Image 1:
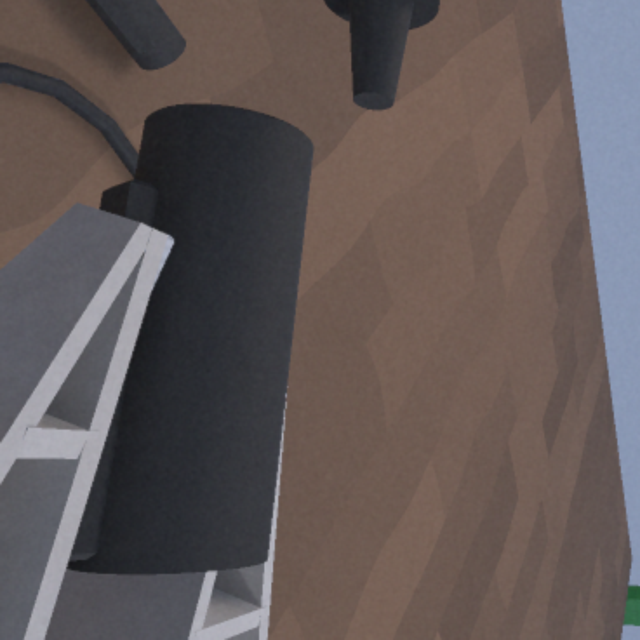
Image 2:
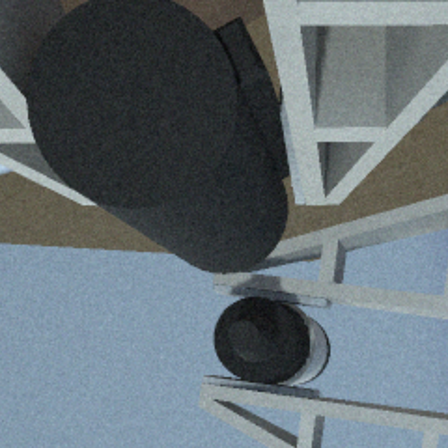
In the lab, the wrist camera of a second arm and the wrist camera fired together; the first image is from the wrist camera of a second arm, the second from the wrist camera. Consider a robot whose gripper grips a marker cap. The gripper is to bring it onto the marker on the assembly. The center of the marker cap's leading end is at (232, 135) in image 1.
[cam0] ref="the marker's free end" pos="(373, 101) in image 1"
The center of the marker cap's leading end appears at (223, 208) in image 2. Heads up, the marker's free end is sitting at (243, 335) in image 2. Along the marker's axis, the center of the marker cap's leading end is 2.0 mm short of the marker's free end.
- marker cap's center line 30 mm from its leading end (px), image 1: (187, 445)
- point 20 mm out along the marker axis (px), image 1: (357, 305)
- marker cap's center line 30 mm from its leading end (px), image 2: (163, 138)
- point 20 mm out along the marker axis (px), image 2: (214, 328)
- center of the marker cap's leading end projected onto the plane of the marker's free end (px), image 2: (226, 211)
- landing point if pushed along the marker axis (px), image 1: (234, 118)
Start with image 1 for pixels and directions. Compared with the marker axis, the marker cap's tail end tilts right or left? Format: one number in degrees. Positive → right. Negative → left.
-1
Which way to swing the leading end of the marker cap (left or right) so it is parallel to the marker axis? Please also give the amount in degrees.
left, 1°
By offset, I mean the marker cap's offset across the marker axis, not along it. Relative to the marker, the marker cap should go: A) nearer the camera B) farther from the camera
A
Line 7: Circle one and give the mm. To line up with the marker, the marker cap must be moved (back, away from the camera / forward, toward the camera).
Forward, toward the camera, 9 mm
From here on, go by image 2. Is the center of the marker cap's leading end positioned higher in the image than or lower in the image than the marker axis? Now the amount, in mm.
higher, 15 mm
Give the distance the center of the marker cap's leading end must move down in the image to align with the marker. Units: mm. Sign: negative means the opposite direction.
15
